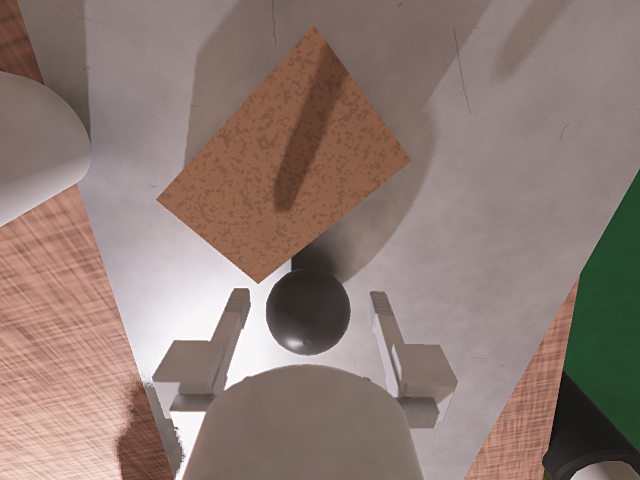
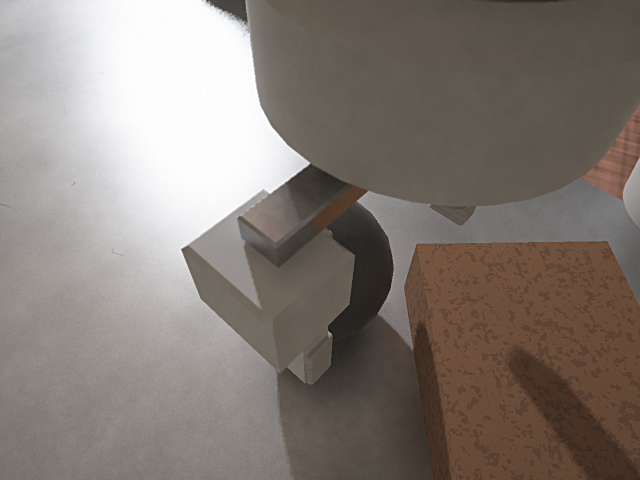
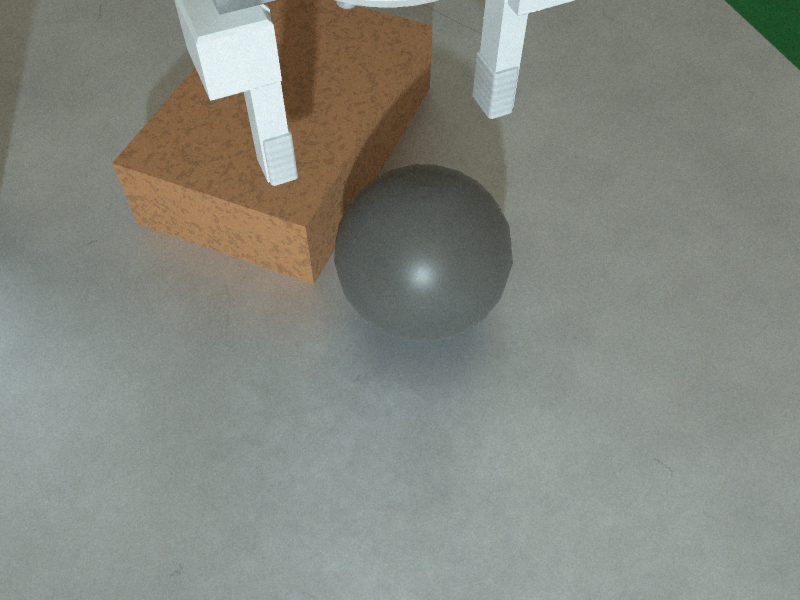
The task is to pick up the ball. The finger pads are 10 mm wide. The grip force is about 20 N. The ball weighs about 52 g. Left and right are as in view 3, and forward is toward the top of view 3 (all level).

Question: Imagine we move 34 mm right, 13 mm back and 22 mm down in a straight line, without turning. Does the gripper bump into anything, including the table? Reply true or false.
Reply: true
